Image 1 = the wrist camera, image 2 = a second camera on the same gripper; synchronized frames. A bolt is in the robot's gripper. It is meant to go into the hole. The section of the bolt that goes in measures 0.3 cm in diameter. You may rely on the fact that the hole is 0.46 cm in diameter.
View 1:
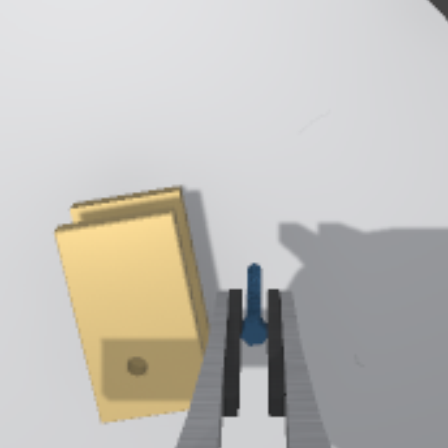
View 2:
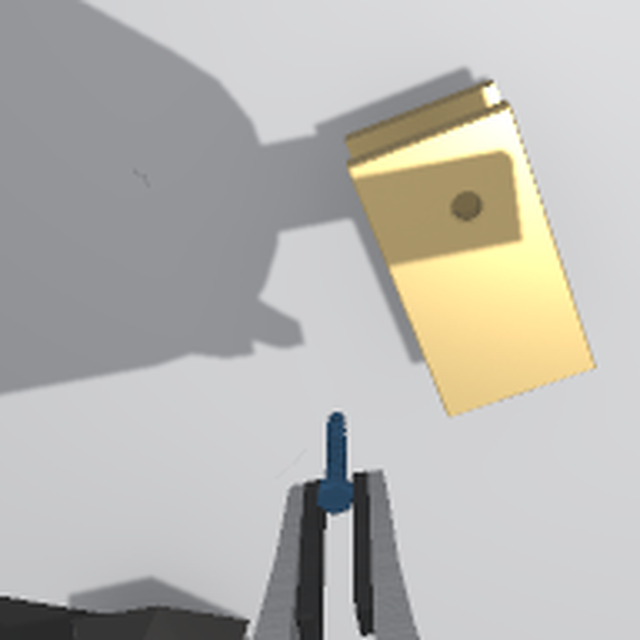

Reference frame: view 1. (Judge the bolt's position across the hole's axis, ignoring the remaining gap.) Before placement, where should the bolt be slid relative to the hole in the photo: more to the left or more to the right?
It should be slid more to the left.
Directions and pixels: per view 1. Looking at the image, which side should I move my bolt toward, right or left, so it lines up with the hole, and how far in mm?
Left, 21.6 mm
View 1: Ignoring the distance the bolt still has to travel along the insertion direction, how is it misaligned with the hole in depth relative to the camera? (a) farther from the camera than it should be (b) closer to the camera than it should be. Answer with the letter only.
b
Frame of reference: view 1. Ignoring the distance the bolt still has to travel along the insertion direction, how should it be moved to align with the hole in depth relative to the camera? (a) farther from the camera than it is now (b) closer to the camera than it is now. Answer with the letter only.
a
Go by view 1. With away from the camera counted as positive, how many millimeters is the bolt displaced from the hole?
-32.0 mm
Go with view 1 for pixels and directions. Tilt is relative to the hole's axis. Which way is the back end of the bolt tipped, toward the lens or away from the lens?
Away from the lens
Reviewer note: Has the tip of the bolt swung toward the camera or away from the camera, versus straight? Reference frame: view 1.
The tip has swung 4.7° toward the camera.
